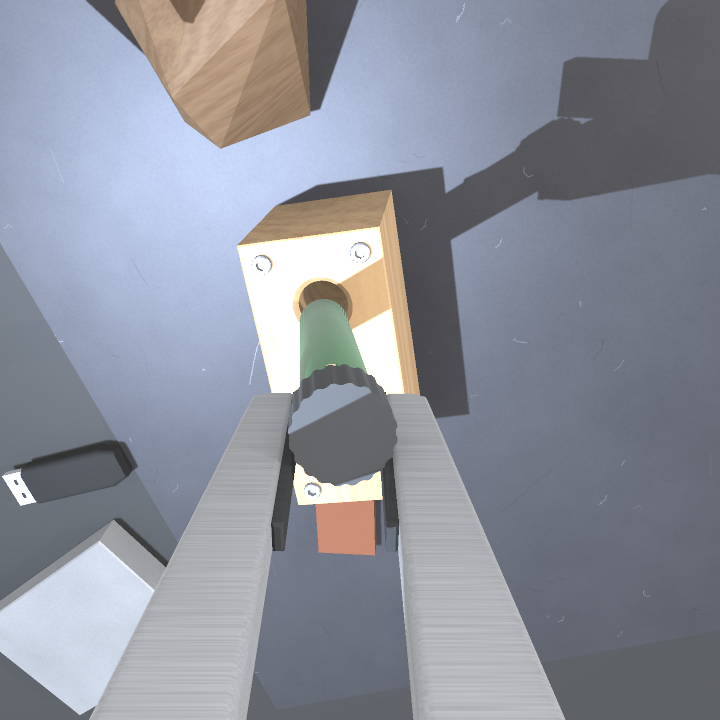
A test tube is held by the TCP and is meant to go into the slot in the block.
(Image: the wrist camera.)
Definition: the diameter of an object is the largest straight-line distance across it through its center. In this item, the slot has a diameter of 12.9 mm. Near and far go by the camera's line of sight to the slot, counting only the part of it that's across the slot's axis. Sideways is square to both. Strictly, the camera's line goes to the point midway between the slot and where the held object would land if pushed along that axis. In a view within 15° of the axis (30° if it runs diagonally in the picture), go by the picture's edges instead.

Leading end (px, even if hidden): (323,321)
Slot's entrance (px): (322,306)
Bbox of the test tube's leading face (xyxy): [302, 300, 344, 342]
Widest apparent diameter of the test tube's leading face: 43 px
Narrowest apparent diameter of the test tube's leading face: 42 px
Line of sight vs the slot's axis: 22.6 degrees
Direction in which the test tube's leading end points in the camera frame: [-0.08, -0.24, 0.97]
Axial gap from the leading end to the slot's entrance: 2.8 mm
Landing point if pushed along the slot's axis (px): (325,317)
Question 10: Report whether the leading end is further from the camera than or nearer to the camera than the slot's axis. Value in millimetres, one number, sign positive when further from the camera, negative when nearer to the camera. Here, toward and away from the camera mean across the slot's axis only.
+2.7
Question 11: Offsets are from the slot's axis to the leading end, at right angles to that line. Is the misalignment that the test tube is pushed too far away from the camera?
Yes
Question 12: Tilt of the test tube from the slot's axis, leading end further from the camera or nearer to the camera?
Further
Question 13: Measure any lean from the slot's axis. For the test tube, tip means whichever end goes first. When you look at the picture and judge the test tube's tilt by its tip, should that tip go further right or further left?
The tip should go further right.
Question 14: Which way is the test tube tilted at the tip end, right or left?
Left
